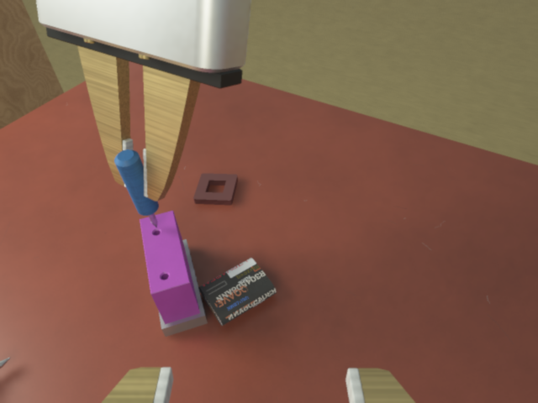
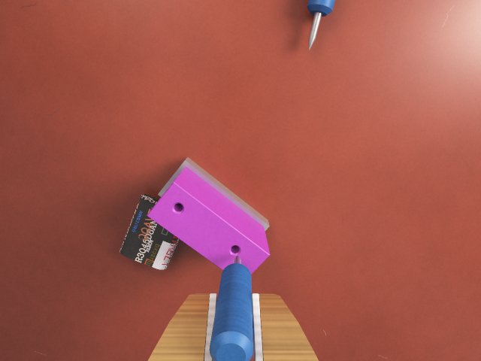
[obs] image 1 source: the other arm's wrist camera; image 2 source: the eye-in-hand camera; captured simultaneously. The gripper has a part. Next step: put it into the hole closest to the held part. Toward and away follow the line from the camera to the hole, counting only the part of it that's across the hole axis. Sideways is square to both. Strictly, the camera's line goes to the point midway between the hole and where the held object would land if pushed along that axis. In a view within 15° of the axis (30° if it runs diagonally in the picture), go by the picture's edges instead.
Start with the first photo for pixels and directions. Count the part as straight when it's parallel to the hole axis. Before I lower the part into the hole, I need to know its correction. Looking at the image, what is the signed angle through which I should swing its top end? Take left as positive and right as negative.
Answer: -2°
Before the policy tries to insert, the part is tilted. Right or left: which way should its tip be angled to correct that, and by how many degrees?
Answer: Left, 2 degrees
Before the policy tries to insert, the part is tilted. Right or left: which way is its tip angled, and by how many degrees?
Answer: Right, 2 degrees
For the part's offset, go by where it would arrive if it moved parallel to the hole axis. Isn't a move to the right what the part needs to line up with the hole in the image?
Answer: No
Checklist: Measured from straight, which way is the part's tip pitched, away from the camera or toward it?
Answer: The tip is pitched 4° away from the camera.
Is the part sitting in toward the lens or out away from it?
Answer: out
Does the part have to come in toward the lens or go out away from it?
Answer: in
